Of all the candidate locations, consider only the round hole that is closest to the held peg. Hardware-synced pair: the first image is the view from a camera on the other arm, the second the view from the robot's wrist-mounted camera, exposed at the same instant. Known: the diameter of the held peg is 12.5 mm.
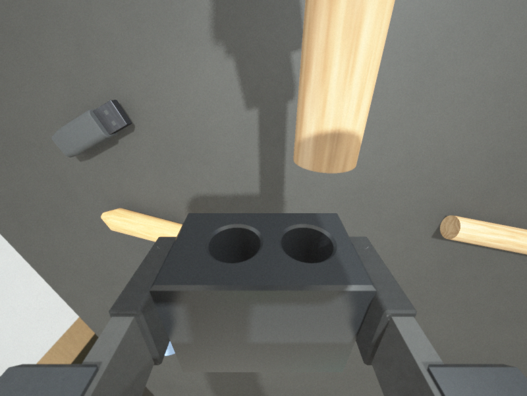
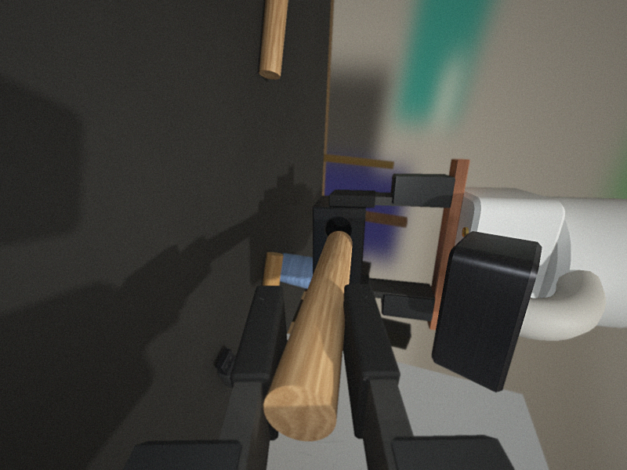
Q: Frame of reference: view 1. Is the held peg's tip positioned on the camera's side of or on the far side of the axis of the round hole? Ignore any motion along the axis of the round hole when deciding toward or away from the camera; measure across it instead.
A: Camera's side
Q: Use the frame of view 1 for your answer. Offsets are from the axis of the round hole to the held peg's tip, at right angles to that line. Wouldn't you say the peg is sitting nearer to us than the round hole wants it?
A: Yes
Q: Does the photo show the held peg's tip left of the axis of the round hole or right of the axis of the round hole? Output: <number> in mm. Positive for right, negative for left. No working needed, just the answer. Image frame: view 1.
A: 1.2
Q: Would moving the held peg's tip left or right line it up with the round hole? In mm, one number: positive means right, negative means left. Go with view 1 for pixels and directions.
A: -1.2
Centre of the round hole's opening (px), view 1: [307, 241]
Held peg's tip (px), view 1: [324, 160]
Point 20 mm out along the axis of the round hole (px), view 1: [316, 174]
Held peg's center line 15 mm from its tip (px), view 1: [336, 77]
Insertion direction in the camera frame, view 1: [0.00, 0.85, 0.52]
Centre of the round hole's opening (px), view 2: [337, 229]
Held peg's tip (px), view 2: [339, 243]
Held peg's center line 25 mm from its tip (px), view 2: [334, 265]
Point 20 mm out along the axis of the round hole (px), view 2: [334, 241]
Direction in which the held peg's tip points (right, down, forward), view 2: [0.17, -0.32, 0.93]
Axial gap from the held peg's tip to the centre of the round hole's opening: 24.2 mm
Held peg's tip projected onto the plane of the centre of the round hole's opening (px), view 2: [342, 229]
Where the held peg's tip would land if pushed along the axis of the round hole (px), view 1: [310, 248]
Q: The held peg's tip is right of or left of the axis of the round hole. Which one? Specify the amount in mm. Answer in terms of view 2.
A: 2.4 mm right
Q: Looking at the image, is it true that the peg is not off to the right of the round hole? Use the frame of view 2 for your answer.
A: No
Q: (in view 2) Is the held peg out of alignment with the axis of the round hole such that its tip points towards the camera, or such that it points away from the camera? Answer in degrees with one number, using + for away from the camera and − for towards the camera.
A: 0
